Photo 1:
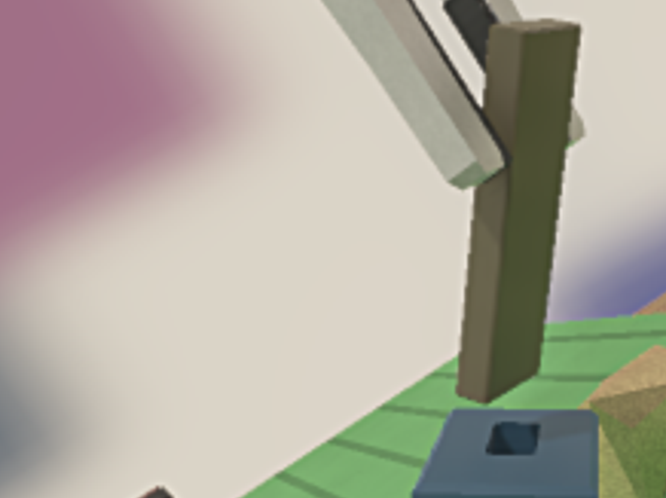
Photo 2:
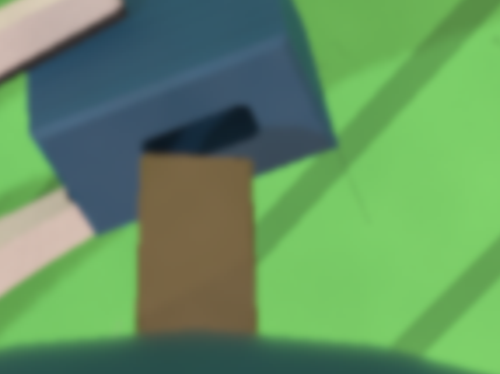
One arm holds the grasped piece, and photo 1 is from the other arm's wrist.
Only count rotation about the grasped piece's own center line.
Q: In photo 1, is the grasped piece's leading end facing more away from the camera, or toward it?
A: Away
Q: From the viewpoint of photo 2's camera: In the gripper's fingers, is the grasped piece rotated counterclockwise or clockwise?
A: Clockwise
